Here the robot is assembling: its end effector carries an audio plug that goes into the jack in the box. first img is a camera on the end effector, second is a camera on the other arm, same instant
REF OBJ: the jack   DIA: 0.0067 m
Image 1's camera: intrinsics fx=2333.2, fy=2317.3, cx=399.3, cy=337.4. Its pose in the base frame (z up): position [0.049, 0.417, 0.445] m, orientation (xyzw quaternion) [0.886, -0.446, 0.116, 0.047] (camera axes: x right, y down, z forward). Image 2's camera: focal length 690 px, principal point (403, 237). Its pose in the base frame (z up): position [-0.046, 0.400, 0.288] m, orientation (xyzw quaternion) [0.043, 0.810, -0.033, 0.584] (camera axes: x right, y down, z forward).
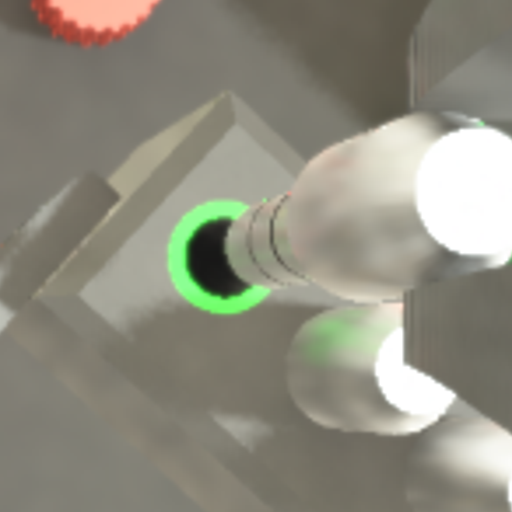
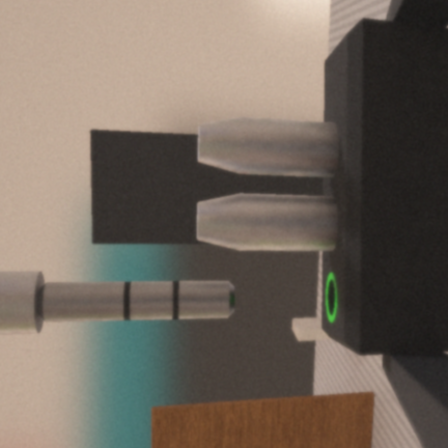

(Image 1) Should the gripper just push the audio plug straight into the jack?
Yes. It's lined up and straight, so push it straight in.
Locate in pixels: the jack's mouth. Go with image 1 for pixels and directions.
(224, 257)
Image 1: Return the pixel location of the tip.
(266, 246)
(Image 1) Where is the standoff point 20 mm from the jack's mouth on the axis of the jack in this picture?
(275, 244)
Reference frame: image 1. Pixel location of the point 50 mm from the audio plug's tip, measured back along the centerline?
(459, 196)
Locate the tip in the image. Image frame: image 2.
(233, 299)
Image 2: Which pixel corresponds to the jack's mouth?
(331, 297)
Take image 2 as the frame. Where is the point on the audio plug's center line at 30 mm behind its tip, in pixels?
(39, 302)
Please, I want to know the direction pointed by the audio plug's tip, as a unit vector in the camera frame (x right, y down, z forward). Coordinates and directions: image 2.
[0.95, 0.01, 0.31]
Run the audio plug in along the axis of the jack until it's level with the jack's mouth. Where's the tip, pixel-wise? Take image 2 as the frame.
(331, 297)
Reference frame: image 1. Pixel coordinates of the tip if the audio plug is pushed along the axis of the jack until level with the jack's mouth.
(223, 257)
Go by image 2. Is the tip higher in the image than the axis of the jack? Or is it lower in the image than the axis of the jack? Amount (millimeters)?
lower, 0.1 mm
